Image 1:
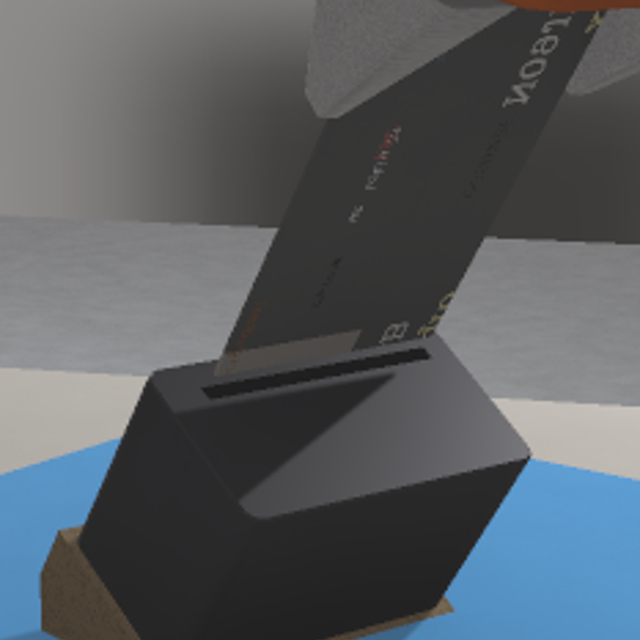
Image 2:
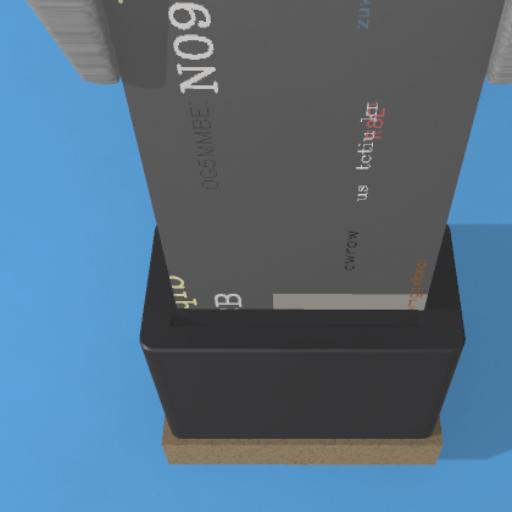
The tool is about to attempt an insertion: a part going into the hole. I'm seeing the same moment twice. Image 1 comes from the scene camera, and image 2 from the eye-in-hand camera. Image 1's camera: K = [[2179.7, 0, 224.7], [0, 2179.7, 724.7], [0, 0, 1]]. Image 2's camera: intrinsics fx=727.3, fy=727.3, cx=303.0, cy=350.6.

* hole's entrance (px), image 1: (320, 372)
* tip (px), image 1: (325, 355)
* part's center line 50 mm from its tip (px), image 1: (430, 145)
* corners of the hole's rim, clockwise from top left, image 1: (200, 387), (423, 347), (432, 358), (209, 400)
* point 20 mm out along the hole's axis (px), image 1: (360, 294)
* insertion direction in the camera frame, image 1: [-0.34, 0.61, 0.72]
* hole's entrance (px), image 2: (295, 320)
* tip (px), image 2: (300, 308)
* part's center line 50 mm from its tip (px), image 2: (302, 129)
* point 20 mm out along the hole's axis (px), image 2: (295, 264)
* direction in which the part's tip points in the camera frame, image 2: [-0.01, 0.52, 0.85]
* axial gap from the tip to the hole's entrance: 4.8 mm
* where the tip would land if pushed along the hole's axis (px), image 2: (300, 320)
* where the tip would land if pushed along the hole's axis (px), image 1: (316, 373)

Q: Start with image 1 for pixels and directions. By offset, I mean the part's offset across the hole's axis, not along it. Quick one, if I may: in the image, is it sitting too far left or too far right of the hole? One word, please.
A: left

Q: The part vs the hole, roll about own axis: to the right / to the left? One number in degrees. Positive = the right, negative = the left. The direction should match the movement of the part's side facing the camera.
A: 0

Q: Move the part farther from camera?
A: Yes

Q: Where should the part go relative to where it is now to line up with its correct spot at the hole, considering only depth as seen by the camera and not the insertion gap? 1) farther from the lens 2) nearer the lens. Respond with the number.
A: 1
